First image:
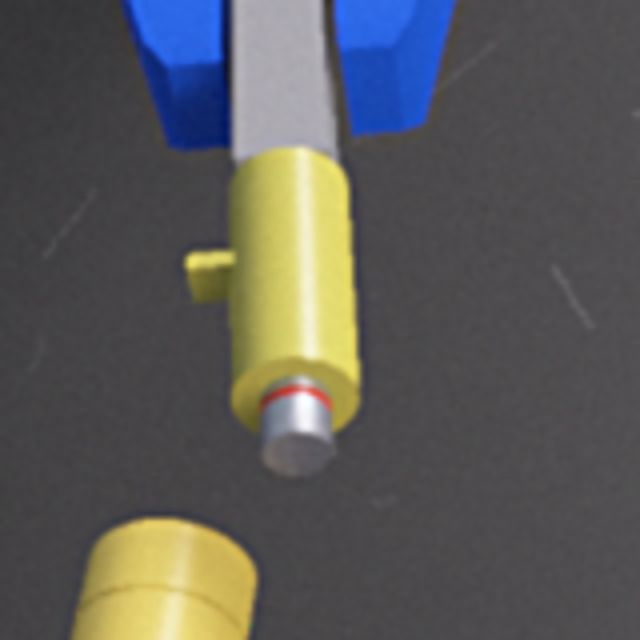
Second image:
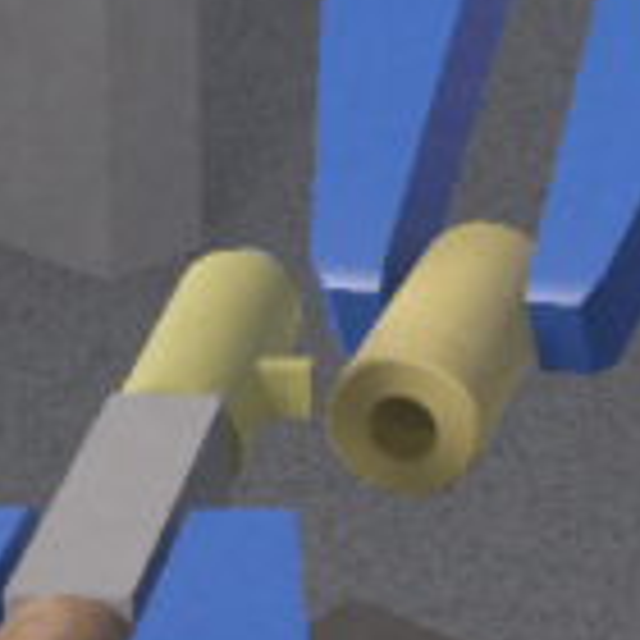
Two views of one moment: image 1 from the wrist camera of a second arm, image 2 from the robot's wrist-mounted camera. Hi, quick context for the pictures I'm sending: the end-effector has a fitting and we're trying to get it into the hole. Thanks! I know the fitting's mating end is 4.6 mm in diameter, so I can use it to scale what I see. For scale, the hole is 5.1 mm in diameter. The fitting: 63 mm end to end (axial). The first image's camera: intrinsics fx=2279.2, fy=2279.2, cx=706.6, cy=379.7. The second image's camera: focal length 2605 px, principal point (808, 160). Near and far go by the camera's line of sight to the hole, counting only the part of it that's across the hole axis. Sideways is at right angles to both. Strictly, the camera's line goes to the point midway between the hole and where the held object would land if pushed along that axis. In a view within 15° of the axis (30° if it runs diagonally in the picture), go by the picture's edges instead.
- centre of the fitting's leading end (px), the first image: (297, 453)
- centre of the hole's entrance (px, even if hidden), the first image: (174, 567)
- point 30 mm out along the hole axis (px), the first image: (236, 255)
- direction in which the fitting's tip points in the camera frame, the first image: [0.14, 0.73, -0.66]
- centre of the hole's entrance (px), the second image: (402, 428)
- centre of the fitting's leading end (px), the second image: (252, 279)
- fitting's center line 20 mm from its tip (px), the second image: (189, 412)
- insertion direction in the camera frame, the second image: [0.14, -0.36, 0.92]
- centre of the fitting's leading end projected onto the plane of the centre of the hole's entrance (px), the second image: (256, 274)
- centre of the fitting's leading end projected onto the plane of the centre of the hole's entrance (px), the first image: (296, 462)
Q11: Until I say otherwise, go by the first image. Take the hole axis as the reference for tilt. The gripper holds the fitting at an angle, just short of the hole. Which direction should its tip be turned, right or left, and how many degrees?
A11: Left, 8 degrees
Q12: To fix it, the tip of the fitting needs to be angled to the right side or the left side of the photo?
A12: It needs to be angled to the left side.
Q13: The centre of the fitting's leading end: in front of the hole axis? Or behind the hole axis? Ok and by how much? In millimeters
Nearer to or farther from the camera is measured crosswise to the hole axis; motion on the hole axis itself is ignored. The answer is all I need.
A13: in front, 13 mm
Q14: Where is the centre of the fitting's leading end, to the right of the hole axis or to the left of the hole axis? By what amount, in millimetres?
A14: right, 7 mm
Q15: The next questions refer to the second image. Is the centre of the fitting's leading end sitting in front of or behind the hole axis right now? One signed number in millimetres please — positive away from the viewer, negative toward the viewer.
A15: -4
